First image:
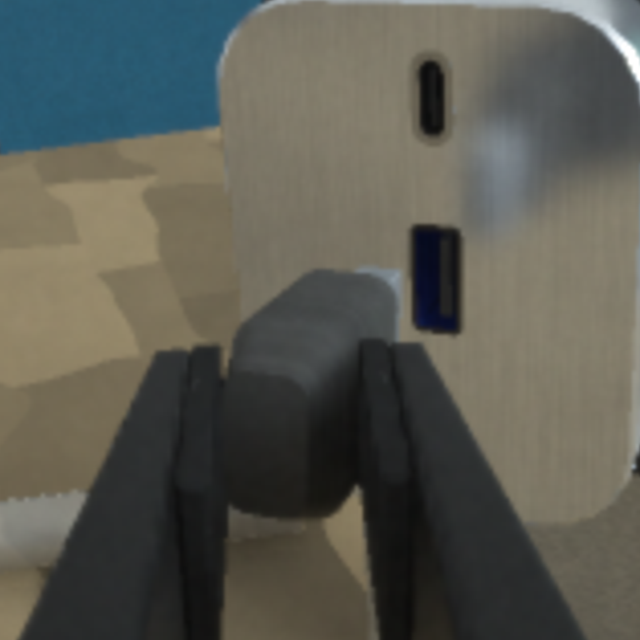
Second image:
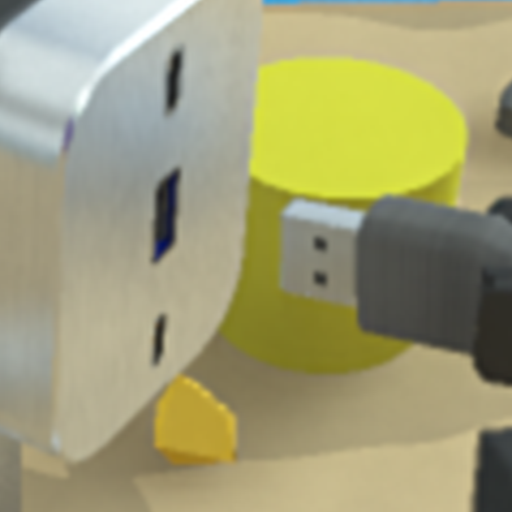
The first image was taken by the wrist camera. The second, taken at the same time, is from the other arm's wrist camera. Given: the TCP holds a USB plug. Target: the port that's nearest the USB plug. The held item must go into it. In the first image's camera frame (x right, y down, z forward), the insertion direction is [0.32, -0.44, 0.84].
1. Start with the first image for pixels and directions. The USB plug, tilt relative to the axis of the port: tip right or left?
left
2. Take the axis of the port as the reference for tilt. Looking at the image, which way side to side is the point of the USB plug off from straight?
Left
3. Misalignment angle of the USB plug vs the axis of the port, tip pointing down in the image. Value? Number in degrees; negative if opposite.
8
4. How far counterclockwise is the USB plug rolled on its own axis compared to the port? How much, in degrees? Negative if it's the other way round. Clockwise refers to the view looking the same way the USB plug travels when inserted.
-2
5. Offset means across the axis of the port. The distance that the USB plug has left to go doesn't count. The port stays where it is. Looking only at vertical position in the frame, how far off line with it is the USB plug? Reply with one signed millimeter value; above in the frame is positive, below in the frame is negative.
+3.1 mm
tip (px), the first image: [379, 323]
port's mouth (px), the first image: [436, 280]
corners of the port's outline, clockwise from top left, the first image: [414, 228], [455, 232], [457, 330], [418, 326]
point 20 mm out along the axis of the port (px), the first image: [380, 353]
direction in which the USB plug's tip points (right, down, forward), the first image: [0.26, -0.32, 0.91]
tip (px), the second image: [288, 245]
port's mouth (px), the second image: [165, 215]
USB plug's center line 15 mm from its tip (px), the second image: [392, 267]
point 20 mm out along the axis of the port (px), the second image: [292, 265]
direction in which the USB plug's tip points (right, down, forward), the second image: [-0.85, -0.24, 0.47]
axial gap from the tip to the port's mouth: 19.2 mm
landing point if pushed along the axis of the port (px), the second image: [166, 197]
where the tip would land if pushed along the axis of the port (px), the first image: [434, 255]
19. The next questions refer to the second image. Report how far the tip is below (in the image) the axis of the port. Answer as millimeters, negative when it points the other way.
-2.3
